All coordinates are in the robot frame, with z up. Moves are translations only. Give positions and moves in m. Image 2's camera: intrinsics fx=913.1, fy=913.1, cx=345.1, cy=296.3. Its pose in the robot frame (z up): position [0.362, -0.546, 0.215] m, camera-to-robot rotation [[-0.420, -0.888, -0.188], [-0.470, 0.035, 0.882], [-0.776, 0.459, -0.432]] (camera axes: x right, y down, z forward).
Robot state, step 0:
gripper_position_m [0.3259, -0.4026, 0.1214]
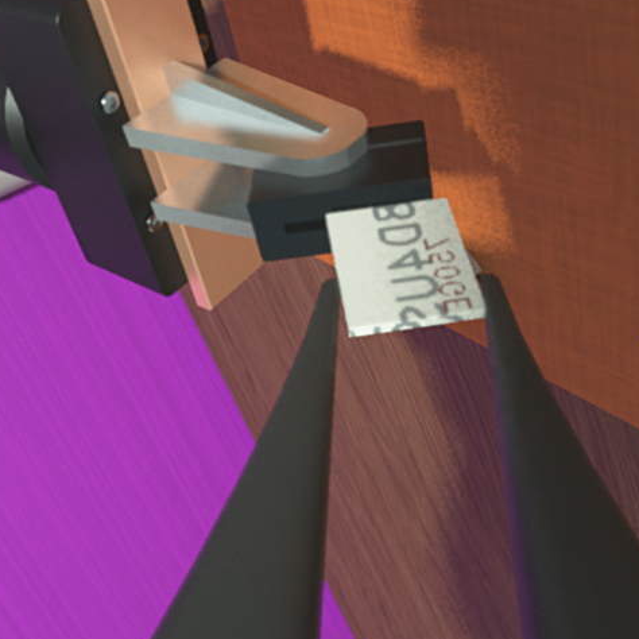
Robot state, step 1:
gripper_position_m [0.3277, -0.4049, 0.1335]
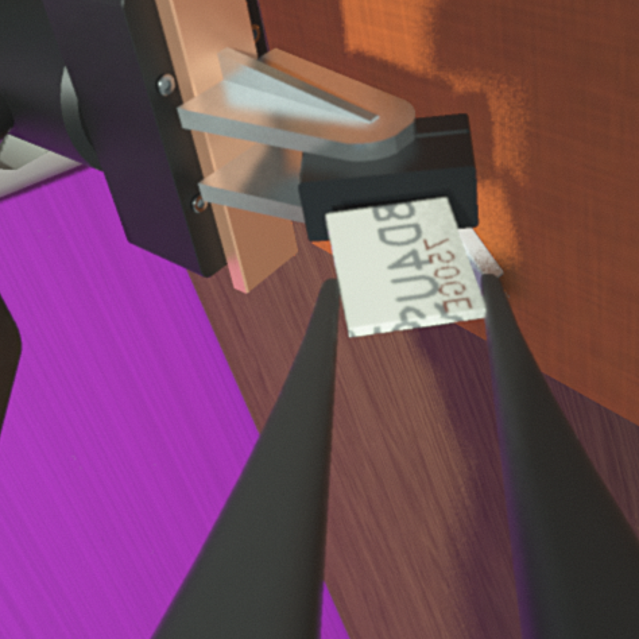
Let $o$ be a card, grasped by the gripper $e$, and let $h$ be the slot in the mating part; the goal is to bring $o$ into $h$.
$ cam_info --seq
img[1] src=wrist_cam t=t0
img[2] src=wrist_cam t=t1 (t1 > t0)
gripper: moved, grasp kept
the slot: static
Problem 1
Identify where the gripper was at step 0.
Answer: [0.3259, -0.4026, 0.1214]
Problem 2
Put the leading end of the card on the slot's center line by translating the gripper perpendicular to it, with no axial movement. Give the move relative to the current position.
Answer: [-0.0068, 0.0043, 0.0000]
